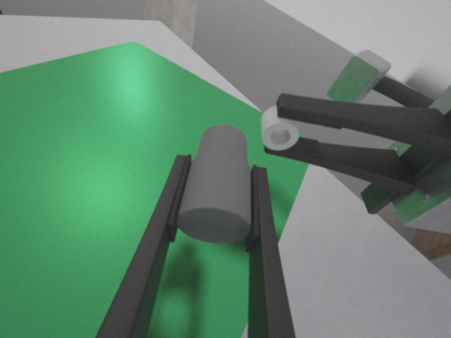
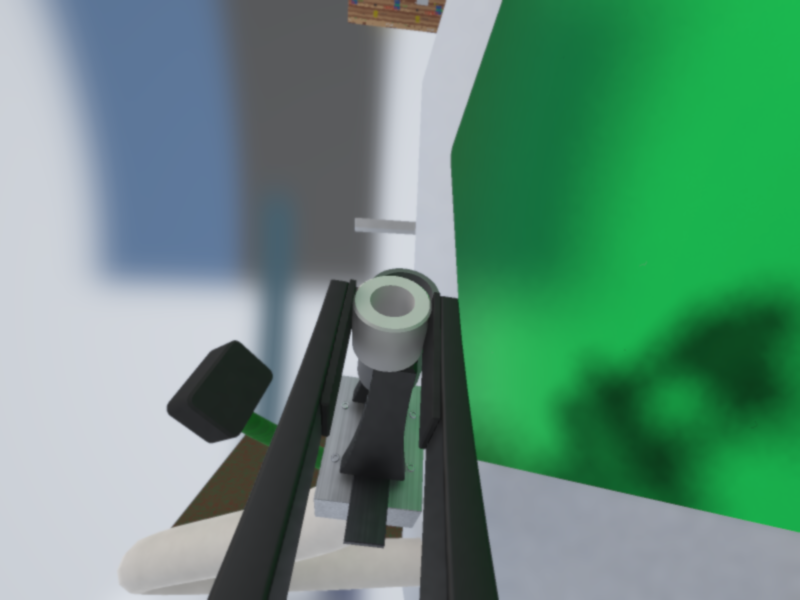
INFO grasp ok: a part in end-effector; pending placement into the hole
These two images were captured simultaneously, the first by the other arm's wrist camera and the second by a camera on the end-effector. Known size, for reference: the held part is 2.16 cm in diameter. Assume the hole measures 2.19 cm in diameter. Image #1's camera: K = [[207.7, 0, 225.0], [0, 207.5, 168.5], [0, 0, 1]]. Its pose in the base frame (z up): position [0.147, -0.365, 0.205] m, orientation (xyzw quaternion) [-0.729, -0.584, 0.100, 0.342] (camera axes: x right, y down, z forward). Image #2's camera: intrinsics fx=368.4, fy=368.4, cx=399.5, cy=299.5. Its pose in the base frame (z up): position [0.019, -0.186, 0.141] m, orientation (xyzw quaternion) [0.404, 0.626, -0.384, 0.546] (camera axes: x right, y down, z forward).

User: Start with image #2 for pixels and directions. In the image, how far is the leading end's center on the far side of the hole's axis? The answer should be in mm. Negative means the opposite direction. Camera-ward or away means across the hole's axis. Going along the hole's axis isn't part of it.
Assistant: -33
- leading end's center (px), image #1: (280, 137)
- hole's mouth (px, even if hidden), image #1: (223, 143)
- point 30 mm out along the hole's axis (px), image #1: (227, 114)
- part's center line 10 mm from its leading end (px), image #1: (278, 126)
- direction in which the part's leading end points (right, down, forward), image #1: [-0.08, 0.76, -0.65]
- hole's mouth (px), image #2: (404, 290)
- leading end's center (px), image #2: (387, 342)
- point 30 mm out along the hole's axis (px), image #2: (418, 225)
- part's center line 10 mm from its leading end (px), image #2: (390, 320)
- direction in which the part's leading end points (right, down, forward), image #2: [-0.10, 0.71, 0.70]
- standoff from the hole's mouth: 8 mm
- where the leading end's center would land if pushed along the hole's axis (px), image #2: (384, 358)
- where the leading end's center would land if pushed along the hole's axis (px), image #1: (281, 146)
